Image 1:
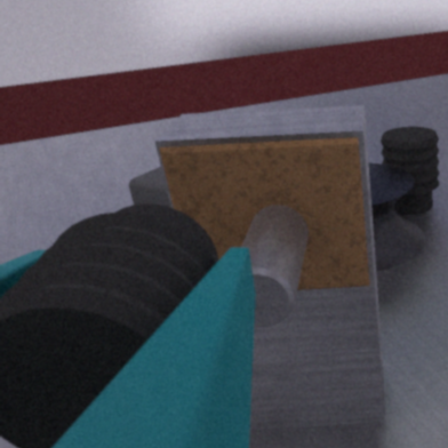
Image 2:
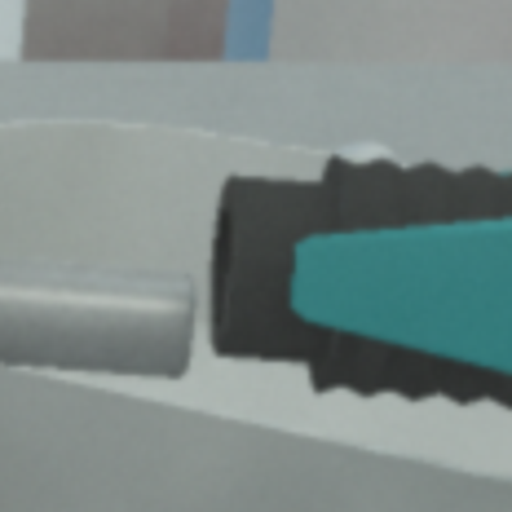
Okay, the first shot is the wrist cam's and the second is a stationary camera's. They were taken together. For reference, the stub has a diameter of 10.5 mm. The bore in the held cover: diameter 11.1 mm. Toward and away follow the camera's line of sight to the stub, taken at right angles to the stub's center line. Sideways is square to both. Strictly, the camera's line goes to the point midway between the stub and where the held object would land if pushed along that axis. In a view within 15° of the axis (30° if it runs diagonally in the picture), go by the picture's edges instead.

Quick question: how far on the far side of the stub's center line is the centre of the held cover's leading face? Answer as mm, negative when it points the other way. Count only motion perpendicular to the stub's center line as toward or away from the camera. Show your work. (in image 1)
Image 1: leading end at (158, 258), stub at (258, 300)
Image 2: leading end at (221, 265), stub at (189, 325)
Let g be the gap along the axis, d the offset away from image 1's camera, and s the offset to the right in image 1
s ≈ -15.3 mm
In image 1 it looks -1.9 mm out along the axis: 0.54 g + 0.83 d + 0.12 s = -1.9
In image 2 it looks 2.5 mm out along the axis: 1.0 g + 0.03 d - 0.09 s = 2.5
Solving: g = 1.1 mm, d = -0.8 mm
Answer: -0.8
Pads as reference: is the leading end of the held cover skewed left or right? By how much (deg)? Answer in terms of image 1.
left, 4°
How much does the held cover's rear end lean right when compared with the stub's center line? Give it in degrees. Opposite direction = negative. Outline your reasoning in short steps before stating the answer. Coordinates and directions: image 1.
Leading end at (158, 258)
20 mm back along its center line: (111, 338)
If it were straight, that would be at (106, 338)
The difference has a component of 4.5 px right
At about 9.43 px/mm, that's 4.5 / 9.43 = 0.5 mm
Its rear end leans asin(0.5 / 20) = 1° that way, so its leading end points left
Answer: +1
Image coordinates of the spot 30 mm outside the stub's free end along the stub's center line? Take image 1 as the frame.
(215, 443)
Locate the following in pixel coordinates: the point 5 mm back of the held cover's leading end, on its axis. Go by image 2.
(275, 270)
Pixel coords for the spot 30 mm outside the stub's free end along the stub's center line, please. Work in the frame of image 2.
(500, 350)
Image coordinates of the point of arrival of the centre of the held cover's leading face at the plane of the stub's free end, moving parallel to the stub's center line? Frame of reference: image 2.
(208, 264)
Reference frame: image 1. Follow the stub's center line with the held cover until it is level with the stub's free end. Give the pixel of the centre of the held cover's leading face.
(160, 254)
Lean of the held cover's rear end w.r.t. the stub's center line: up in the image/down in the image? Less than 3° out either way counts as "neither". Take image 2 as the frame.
neither
